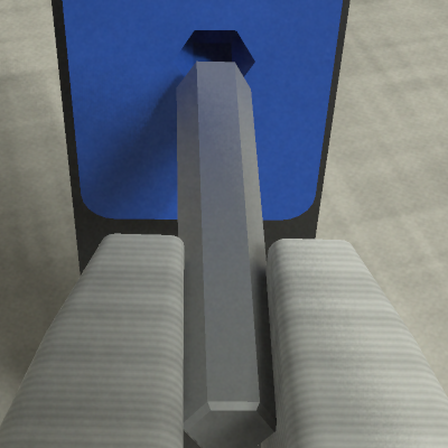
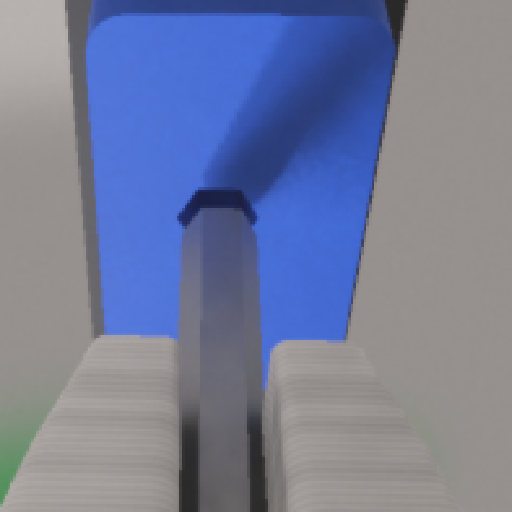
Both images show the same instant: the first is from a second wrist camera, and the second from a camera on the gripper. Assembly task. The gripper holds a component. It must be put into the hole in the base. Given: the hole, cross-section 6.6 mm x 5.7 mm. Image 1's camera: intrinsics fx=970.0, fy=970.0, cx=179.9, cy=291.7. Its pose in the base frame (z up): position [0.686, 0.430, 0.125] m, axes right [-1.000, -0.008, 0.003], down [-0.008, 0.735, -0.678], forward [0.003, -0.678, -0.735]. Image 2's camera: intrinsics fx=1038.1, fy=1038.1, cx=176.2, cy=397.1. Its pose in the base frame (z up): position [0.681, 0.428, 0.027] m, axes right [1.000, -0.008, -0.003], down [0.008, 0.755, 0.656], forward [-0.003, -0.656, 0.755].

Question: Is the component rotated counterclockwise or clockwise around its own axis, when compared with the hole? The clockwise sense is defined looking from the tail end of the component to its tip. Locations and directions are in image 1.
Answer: Clockwise
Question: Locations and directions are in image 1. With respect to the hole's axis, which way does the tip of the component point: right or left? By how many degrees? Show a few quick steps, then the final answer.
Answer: Tip at (213, 85)
30 mm back along its center line: (229, 399)
If it were straight, that would be at (221, 389)
The difference has a component of 7.5 px right
At about 17.02 px/mm, that's 7.5 / 17.02 = 0.4 mm
Its tail end leans asin(0.4 / 30) = 1° that way, so its tip points left
Answer: Left, 1 degree
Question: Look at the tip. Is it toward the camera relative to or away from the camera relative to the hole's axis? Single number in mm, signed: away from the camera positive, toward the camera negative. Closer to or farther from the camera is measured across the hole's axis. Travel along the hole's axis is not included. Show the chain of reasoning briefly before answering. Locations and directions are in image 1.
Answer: Image 1: tip at (213, 85), hole at (214, 61)
Image 2: tip at (219, 232), hole at (217, 217)
Let g be the gap along the axis, d the offset away from image 1's camera, and s the offset to the right in image 1
s ≈ -0.1 mm
In image 1 it looks 1.9 mm out along the axis: 0.56 g + 0.83 d = 1.9
In image 2 it looks 1.1 mm out along the axis: 0.63 g - 0.77 d = 1.1
Solving: g = 2.5 mm, d = 0.6 mm
Answer: 0.6
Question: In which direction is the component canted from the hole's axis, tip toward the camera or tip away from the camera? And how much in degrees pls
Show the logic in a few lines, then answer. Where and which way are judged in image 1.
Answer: If it were straight, the component would be seen about 35° from end-on
It's seen about 37° from end-on
Its tail end leans 37 - 35 = 2° away from the camera, so its tip points toward the camera
Answer: Toward, 2 degrees
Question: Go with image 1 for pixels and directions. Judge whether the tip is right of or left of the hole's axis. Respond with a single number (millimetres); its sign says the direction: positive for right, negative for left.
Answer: -0.1
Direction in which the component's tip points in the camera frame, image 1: [-0.01, -0.76, 0.65]
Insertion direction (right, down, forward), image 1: [0.01, -0.73, 0.68]
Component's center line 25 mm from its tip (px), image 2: (220, 484)
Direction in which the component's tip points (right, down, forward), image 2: [0.02, -0.73, 0.68]
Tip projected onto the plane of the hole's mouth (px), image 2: (218, 211)
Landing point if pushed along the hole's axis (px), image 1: (213, 67)
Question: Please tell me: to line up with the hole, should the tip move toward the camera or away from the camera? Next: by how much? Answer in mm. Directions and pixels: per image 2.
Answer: Away, 0.6 mm
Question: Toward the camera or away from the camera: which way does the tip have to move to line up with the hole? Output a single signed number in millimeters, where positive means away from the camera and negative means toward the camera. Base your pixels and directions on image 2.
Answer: 0.6
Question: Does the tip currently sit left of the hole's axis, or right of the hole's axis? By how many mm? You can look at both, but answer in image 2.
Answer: Right, 0.1 mm
